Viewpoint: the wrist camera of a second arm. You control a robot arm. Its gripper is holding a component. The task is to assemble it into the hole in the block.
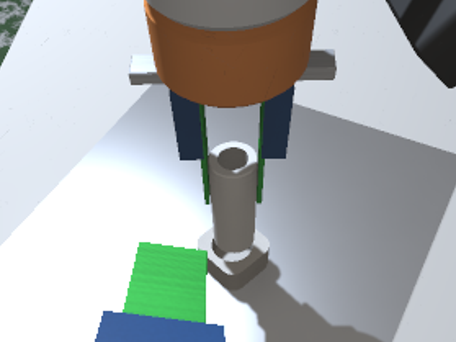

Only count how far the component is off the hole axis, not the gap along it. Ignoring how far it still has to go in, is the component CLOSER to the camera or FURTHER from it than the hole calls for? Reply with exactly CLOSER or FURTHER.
CLOSER
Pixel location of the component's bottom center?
(234, 236)
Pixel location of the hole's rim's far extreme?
(231, 227)
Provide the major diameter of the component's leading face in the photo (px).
40 px
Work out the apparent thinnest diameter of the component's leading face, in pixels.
32 px
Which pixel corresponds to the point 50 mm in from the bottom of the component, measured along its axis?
(233, 187)
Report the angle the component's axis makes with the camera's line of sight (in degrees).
37°
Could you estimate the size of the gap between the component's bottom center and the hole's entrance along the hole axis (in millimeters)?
16.6 mm
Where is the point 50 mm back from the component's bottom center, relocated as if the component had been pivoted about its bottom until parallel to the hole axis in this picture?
(233, 187)
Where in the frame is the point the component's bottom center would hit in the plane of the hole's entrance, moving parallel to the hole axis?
(234, 250)
